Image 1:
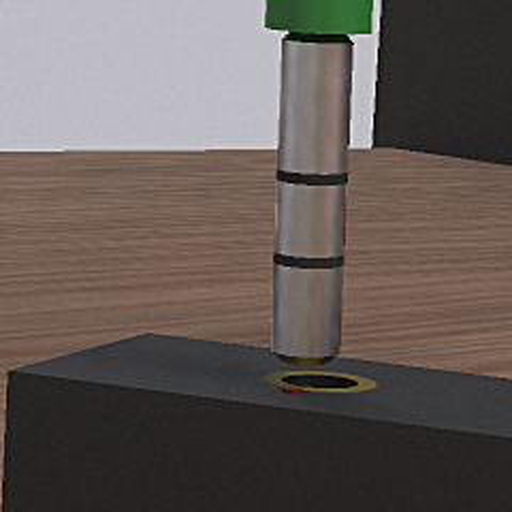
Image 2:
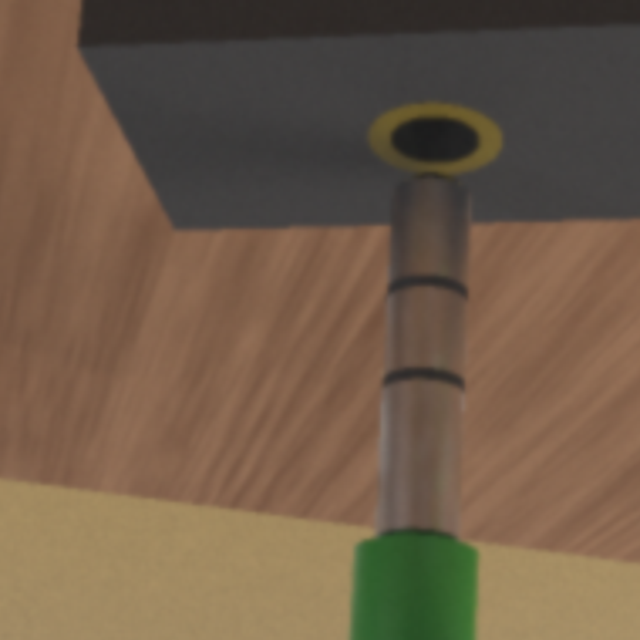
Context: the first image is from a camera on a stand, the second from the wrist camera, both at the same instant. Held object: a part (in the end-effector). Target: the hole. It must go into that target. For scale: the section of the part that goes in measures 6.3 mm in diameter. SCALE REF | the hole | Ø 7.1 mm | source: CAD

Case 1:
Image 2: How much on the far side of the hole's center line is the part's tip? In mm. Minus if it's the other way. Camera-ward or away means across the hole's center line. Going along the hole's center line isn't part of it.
2.9
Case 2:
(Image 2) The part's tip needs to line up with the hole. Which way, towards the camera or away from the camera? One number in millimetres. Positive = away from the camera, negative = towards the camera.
-2.9
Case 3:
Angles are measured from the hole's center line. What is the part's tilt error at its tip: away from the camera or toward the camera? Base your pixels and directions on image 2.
The tip is off by 3° toward the camera.
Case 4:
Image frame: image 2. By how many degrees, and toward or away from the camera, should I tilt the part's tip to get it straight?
3 degrees, away from the camera.
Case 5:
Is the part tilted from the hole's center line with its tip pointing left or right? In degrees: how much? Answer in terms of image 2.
0 deg
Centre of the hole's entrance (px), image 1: (320, 381)
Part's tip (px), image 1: (305, 360)
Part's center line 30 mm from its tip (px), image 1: (318, 29)
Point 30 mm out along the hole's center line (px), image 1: (341, 56)
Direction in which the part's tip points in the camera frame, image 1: [-0.06, 0.98, 0.17]
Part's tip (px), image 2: (432, 185)
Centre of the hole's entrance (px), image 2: (435, 139)
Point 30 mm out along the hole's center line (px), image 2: (419, 504)
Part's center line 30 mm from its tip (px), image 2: (416, 551)
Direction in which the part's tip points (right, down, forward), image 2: [0.04, -0.97, 0.23]
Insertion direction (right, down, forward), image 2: [0.04, -0.96, 0.27]
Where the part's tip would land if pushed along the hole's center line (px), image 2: (433, 158)
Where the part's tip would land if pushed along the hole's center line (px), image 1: (303, 385)
